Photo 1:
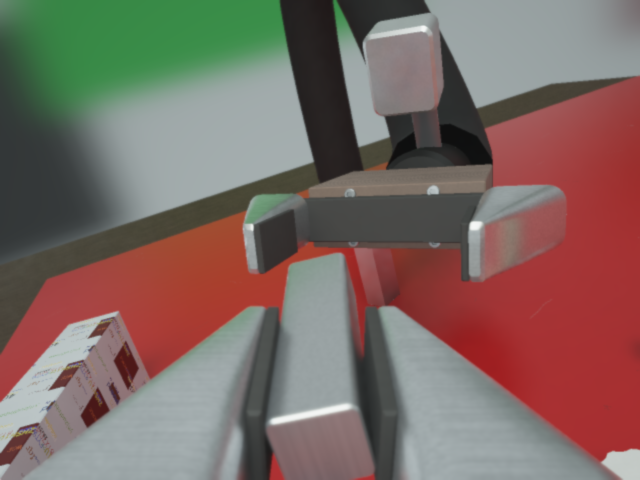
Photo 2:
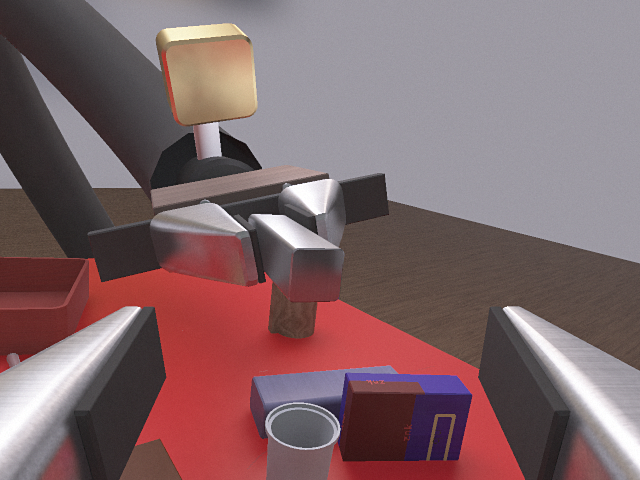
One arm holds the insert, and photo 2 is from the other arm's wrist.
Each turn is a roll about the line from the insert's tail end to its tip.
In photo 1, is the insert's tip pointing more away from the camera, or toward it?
Away

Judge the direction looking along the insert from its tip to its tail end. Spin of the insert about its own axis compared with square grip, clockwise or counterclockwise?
Clockwise

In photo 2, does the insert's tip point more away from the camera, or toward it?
Toward
